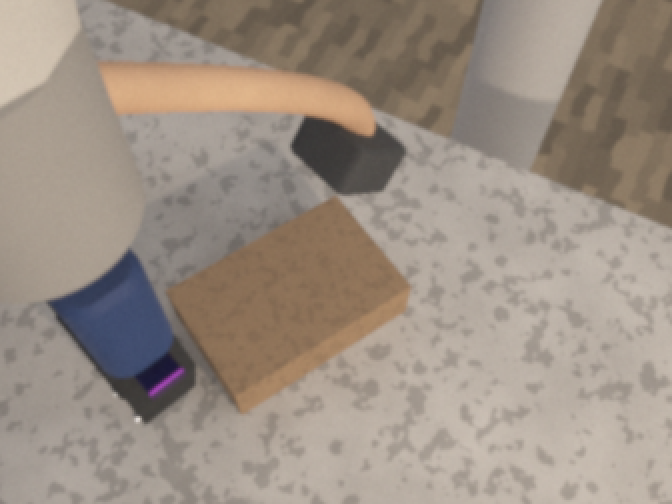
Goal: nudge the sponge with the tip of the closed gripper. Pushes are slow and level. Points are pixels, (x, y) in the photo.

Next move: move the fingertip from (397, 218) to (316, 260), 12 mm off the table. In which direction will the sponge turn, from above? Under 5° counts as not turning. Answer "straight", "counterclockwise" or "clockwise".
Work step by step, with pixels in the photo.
In the photo, it goes mostly left.
The center of mass is at (290, 301).
The push's line passes above the center of mass.
Pushing left, above the center of mass, turns it counterclockwise.
Answer: counterclockwise
